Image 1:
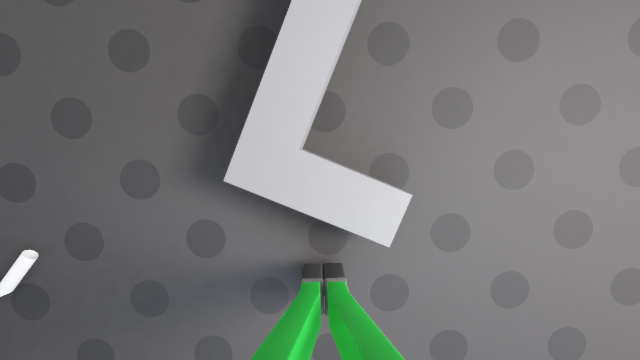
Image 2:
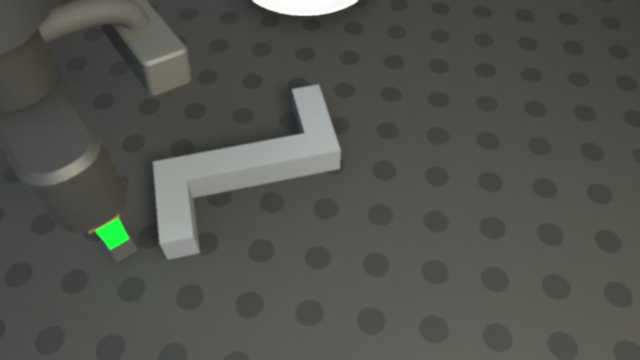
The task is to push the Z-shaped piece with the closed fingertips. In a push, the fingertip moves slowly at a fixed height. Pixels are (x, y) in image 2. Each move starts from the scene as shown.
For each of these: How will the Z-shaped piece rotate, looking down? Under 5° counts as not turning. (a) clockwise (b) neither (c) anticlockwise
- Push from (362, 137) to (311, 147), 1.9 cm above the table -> b
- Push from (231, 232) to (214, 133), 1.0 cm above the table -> a
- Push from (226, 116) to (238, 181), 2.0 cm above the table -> c
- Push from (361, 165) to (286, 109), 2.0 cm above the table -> c
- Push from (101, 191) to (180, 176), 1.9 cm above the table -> b
